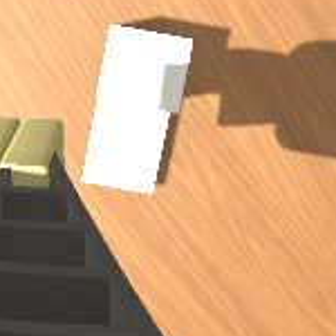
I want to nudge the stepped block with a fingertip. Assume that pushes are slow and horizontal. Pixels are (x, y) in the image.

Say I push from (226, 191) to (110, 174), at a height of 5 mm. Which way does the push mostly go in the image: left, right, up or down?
left

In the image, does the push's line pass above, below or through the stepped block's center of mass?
Below it

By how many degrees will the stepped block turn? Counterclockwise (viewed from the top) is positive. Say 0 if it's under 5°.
-33
